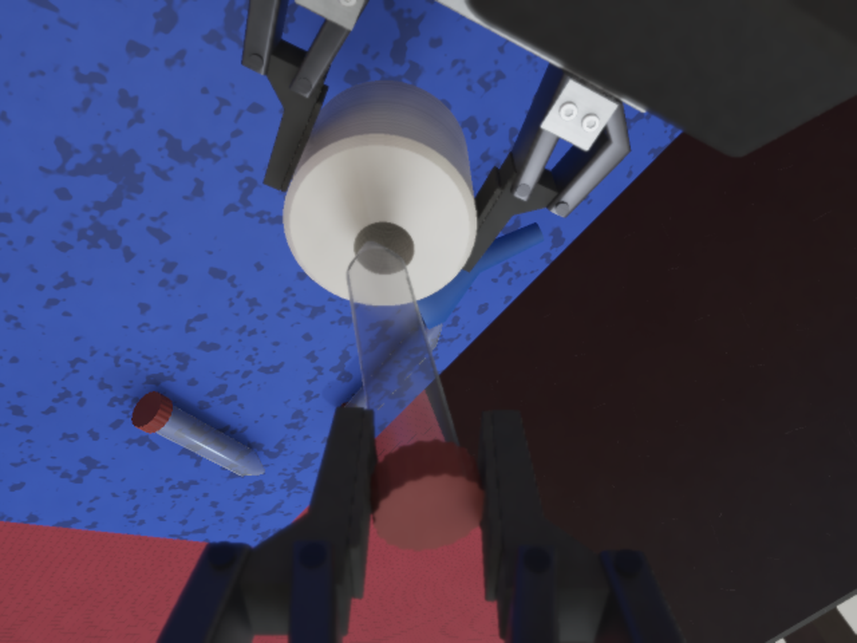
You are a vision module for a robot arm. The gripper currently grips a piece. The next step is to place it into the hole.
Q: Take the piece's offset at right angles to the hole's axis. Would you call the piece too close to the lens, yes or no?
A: Yes

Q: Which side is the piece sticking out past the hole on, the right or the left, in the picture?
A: left

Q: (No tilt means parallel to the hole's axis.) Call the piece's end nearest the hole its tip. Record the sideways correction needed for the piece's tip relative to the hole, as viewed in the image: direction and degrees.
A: Right, 10°

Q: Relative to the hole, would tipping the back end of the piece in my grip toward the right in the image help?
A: No
